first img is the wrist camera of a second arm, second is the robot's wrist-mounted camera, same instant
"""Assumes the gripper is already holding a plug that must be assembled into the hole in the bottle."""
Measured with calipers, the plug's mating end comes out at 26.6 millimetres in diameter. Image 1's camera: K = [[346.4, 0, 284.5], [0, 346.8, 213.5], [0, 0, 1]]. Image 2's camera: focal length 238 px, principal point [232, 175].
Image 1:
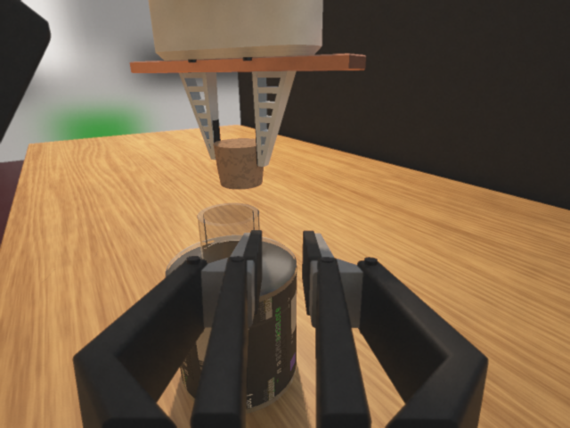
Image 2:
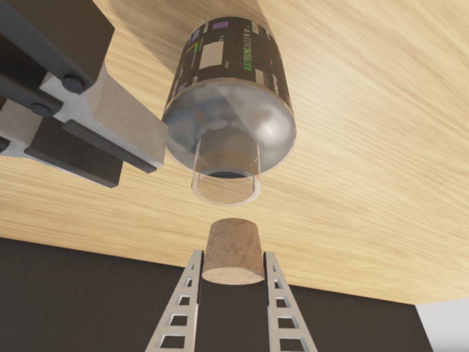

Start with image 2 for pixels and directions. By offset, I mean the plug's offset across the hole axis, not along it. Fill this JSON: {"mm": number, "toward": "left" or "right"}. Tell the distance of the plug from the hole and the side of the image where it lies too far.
{"mm": 4, "toward": "right"}
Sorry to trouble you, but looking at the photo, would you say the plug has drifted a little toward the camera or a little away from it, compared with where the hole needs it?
away
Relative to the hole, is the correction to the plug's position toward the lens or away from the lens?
Toward the lens
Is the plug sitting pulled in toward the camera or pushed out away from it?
Pushed out away from the camera, 18 mm.
